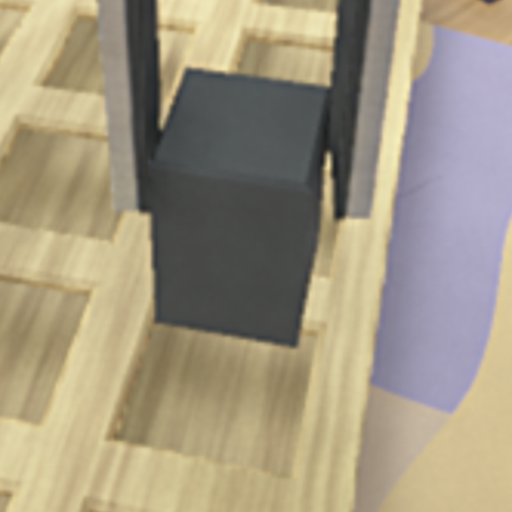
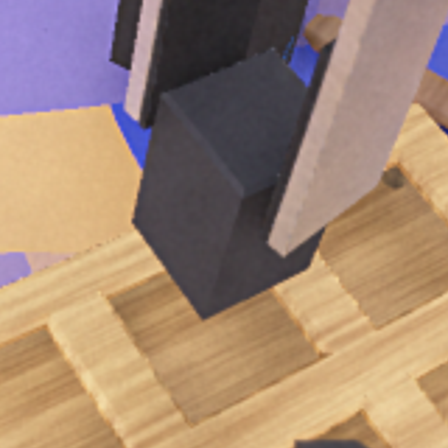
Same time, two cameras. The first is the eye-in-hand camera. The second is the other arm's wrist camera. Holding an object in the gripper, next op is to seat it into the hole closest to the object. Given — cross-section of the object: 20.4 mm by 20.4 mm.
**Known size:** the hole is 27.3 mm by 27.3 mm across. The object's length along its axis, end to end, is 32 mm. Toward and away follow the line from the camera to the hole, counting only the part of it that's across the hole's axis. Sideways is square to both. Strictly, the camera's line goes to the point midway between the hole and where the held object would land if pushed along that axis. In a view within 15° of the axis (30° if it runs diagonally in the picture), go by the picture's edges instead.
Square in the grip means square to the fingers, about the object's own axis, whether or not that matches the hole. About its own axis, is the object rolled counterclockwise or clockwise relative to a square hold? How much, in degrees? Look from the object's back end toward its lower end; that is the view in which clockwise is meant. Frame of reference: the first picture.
clockwise, 10.2°
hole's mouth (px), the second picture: (216, 322)
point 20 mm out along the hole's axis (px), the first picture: (221, 296)
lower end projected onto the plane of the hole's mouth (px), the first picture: (237, 368)
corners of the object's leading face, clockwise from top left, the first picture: (191, 229), (312, 249), (292, 347), (161, 323)
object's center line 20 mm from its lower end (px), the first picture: (242, 187)

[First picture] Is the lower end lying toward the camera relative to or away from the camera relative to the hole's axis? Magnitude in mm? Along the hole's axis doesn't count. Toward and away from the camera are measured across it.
away, 2 mm

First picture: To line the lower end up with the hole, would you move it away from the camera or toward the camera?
toward
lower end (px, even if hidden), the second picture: (219, 248)
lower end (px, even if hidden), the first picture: (239, 285)
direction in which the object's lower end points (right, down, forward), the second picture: [0.02, 0.60, 0.80]
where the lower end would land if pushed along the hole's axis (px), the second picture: (197, 317)

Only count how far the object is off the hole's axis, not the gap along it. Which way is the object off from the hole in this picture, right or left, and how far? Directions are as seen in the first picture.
Right, 3 mm

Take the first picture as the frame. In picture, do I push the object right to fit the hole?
No
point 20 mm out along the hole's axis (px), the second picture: (239, 254)
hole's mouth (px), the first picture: (220, 378)
